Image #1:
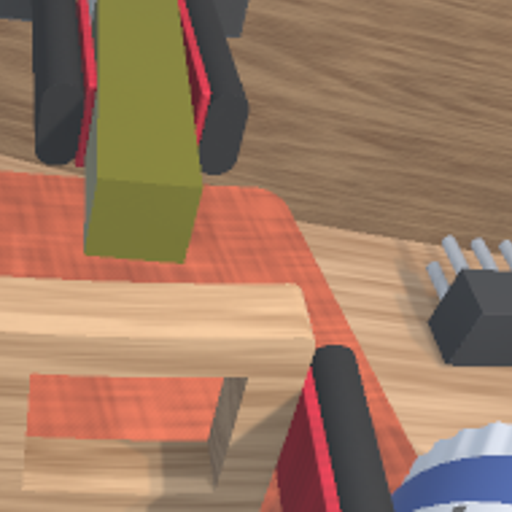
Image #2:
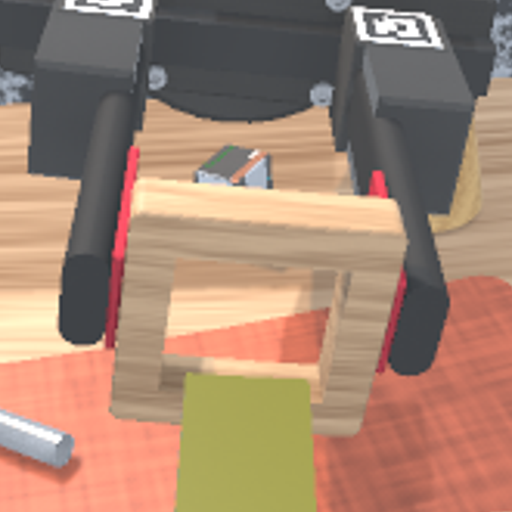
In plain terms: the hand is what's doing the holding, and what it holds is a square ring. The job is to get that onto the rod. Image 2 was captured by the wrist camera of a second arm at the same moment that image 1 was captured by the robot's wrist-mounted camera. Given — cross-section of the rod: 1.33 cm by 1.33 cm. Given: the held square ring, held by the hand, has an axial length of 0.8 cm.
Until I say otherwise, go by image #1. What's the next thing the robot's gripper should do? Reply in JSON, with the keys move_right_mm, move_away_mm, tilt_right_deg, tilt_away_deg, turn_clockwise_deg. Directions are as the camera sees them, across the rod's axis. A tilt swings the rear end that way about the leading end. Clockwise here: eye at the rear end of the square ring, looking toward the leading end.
{"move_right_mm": 2.7, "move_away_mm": -5.3, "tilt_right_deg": -2, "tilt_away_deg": -1, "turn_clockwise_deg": 3}
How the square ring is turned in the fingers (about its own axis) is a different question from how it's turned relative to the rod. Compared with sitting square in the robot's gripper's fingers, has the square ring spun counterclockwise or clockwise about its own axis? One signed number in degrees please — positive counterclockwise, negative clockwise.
0.0
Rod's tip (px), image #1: [142, 222]
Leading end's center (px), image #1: [125, 384]
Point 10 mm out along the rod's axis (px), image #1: [144, 275]
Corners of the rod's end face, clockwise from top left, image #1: [97, 178], [203, 188], [183, 264], [83, 255]
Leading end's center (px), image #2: [252, 334]
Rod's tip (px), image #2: [242, 420]
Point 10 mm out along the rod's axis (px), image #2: [242, 364]
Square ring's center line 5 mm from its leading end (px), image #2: [251, 311]
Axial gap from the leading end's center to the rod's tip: 22.9 mm
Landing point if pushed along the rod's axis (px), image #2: [252, 457]
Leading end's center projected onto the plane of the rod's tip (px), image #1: [122, 253]
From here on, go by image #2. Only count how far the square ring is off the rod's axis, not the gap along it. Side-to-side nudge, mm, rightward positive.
-1.2 mm
